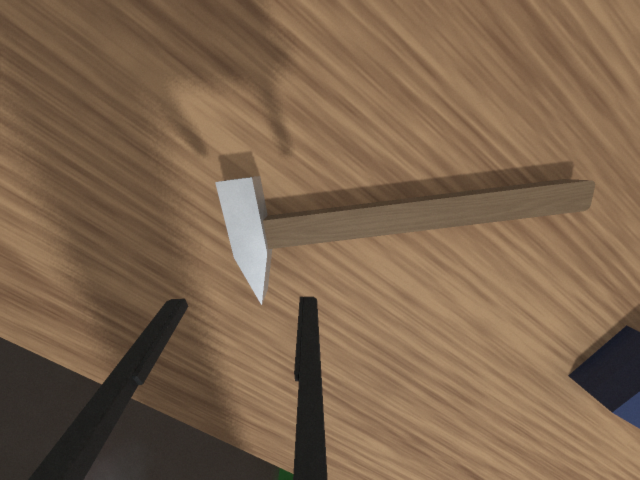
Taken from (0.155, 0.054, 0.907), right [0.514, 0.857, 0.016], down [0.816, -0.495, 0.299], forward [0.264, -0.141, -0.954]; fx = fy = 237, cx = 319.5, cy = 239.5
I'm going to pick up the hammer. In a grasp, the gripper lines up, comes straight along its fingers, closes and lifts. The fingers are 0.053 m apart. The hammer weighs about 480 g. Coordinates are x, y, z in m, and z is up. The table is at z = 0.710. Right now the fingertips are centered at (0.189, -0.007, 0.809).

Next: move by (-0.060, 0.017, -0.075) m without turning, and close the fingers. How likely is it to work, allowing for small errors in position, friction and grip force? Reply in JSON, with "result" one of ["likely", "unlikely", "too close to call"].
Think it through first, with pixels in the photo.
Open fingertips: (205, 166) and (281, 165)
Their height above the table: 0.024 m
Way in: clear.
Between the pads: nothing. They close 0.005 m to the side of it.
Answer: {"result": "unlikely"}
